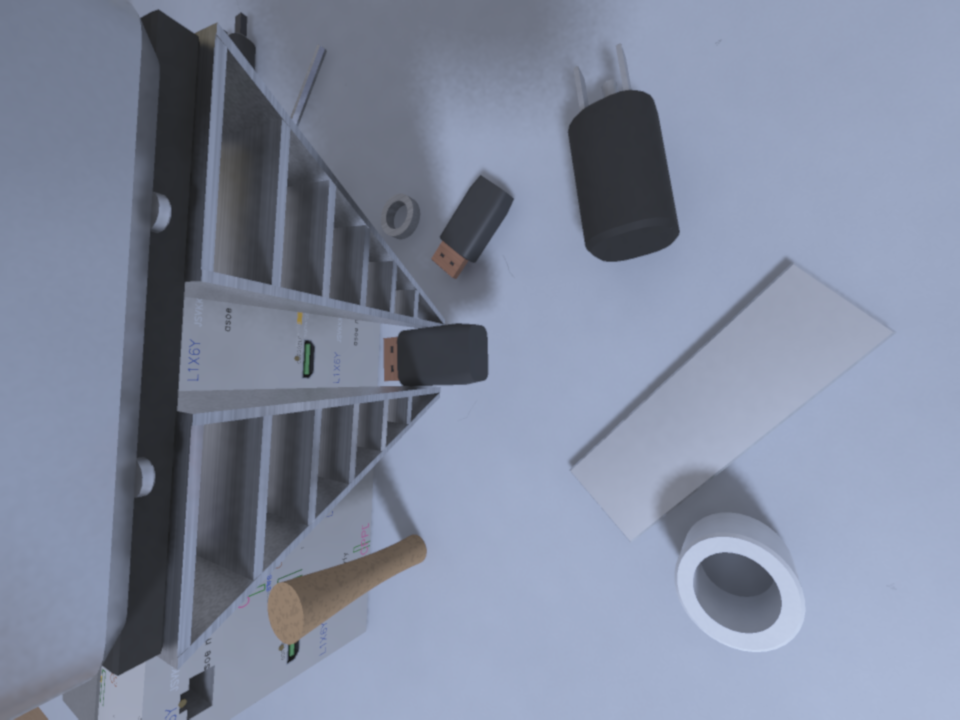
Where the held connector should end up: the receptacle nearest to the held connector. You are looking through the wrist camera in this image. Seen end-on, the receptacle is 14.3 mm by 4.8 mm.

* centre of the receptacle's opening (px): (308, 359)
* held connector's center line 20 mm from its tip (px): (433, 356)
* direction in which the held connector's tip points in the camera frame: [-0.81, 0.05, 0.59]
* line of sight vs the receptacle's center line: 37°
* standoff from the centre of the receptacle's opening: 40.5 mm
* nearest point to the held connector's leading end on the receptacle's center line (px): (388, 359)
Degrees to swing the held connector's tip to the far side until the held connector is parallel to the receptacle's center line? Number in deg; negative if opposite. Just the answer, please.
-5
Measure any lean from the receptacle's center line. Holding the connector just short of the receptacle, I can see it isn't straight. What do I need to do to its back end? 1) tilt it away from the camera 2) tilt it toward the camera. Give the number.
1
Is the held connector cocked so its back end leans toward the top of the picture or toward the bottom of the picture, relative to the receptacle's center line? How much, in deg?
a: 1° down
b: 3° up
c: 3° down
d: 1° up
b
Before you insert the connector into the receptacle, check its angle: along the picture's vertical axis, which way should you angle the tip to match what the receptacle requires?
Up
